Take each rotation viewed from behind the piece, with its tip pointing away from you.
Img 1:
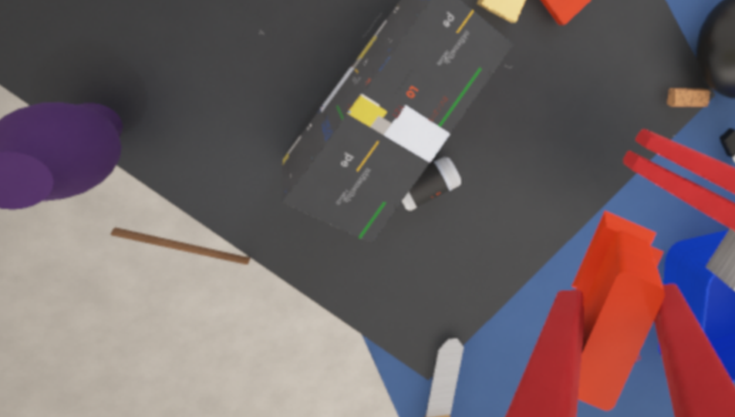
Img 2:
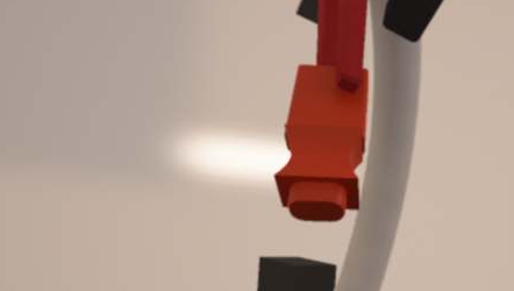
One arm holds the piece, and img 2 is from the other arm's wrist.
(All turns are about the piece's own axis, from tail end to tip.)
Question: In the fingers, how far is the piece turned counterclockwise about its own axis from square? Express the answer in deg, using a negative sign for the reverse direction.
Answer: -27
